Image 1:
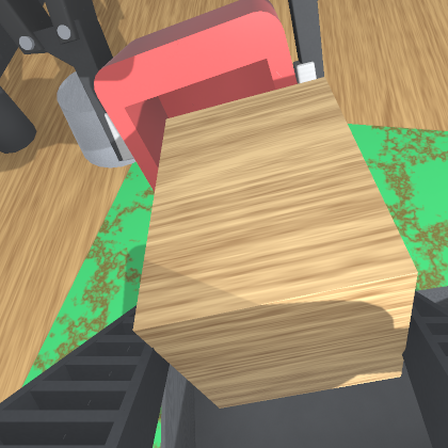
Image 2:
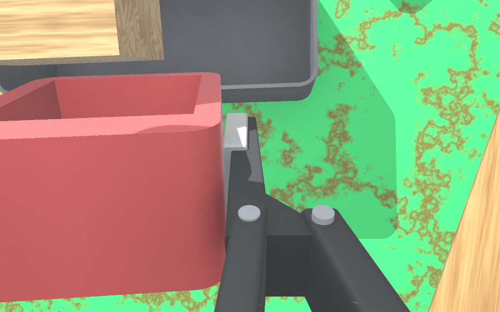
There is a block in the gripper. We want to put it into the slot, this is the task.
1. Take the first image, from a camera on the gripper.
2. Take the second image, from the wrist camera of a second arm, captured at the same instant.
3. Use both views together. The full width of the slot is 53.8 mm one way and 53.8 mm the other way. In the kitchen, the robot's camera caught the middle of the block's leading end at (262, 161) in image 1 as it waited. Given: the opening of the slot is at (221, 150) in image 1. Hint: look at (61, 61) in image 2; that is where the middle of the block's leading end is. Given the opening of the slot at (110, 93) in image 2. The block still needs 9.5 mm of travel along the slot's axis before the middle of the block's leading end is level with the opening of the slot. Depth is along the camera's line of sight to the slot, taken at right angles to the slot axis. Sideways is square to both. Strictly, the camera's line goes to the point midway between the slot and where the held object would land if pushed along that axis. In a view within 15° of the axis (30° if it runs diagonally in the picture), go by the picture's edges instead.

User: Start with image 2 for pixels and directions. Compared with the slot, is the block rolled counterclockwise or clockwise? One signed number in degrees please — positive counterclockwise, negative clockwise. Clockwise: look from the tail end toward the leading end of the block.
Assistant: -4

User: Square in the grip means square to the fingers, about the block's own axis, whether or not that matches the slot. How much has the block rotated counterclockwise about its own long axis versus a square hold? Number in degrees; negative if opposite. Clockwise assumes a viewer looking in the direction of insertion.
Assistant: 13

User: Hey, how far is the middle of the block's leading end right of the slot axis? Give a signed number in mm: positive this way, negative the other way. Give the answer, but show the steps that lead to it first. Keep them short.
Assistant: Leading end at (61, 61), slot at (110, 93)
Gap along the axis ≈ 9.5 mm
Pushed straight in, it lands at (66, 92)
Its miss has a component of 43.2 px left
Scale that way ≈ 3.42 px/mm
Offset = 43.2 / 3.42 = 12.6 mm
Answer: -12.6

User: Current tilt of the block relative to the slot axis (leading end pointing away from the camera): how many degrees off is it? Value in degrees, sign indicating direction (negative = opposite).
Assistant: -9

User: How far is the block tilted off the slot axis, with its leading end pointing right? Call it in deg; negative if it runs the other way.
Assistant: -3

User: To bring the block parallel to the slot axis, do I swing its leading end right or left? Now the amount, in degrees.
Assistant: right, 3°

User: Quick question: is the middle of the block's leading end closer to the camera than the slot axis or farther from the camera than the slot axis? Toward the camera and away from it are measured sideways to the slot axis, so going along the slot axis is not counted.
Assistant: farther

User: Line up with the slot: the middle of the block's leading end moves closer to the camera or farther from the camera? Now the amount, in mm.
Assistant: closer, 9.2 mm
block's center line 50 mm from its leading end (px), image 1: (279, 271)
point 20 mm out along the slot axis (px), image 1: (218, 176)
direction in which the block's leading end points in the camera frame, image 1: [-0.09, -0.73, 0.68]
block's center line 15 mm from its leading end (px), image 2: (54, 10)
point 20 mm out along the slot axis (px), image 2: (100, 25)
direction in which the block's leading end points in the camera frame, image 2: [0.04, 0.98, 0.21]
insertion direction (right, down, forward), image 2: [0.02, 0.93, 0.37]
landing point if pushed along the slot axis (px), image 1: (261, 149)
